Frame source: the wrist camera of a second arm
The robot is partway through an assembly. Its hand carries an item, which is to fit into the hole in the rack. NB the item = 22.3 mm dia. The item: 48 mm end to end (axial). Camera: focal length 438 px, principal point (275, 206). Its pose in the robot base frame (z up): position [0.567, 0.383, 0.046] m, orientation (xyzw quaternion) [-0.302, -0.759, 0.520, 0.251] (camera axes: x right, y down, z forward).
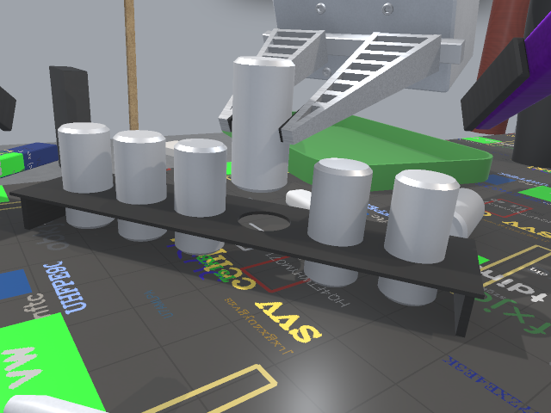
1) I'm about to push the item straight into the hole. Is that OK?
Not yet. Swing the item's top 2° away from the viewer, pivoting on its lower end. Move the item 3.1 mm to the right and 4.5 mm away from the viewer. Then slide it straight in.
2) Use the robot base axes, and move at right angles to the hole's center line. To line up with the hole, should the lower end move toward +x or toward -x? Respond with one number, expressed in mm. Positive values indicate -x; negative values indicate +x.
5.4
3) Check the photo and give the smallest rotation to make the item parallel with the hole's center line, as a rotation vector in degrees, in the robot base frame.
[1, -2, 0]
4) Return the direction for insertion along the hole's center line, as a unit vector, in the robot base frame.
[0.00, 0.00, -1.00]
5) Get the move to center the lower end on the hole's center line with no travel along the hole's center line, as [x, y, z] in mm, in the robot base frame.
[-5.4, -1.0, 0.0]
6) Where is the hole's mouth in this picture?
(264, 220)
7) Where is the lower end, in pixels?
(258, 184)
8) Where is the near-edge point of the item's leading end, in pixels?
(258, 192)
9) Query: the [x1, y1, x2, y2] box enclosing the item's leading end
[235, 177, 282, 192]
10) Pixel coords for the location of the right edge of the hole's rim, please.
(290, 222)
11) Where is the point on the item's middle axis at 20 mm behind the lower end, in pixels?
(261, 135)
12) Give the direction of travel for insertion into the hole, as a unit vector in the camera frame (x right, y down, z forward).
[-0.07, 0.94, 0.33]
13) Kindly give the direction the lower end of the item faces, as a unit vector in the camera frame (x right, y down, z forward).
[-0.06, 0.93, 0.37]
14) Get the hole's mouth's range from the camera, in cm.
18.5 cm
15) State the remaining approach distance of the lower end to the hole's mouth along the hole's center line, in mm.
17.1 mm
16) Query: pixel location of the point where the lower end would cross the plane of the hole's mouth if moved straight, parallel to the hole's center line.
(256, 224)
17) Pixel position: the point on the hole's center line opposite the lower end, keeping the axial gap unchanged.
(266, 181)
